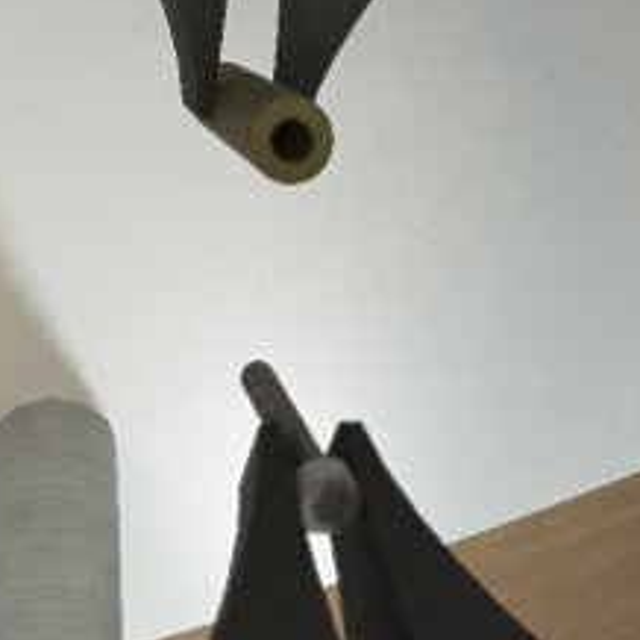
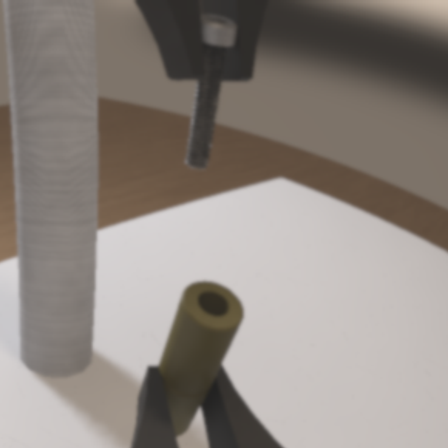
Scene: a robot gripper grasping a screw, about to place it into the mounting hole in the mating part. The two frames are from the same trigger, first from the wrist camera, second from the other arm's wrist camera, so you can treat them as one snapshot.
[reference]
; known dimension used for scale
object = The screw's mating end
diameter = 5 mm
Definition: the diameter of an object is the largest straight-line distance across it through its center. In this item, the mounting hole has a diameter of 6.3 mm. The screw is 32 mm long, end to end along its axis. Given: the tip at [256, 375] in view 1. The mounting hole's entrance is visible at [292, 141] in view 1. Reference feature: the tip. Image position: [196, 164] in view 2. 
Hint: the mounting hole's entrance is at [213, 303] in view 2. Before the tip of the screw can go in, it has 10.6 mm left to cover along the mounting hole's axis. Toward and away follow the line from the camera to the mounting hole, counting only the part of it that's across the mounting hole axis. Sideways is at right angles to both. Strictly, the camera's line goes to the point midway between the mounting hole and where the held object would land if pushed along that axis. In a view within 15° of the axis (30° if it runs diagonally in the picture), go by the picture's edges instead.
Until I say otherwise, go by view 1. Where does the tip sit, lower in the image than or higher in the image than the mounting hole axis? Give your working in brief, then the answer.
Tip at [256, 375], mounting hole at [292, 141]
Gap along the axis ≈ 10.6 mm
Pushed straight in, it lands at [238, 345]
Its miss has a component of 210.2 px toward the bottom of the picture
Scale that way ≈ 7.07 px/mm
Offset = 210.2 / 7.07 = 29.7 mm
Answer: Lower
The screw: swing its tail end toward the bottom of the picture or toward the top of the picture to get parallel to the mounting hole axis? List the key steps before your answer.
Tip at [256, 375]
30 mm back along its center line: [325, 499]
If it were straight, that would be at [321, 490]
The difference has a component of 8.8 px toward the bottom of the picture
At about 8.4 px/mm, that's 8.8 / 8.4 = 1.0 mm
Its tail end leans asin(1.0 / 30) = 2° that way, so its tip points toward the top of the picture
Answer: Up
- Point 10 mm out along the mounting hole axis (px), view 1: [315, 156]
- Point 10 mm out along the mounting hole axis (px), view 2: [228, 263]
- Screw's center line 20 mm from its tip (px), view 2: [209, 76]
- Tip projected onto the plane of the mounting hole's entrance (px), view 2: [187, 203]
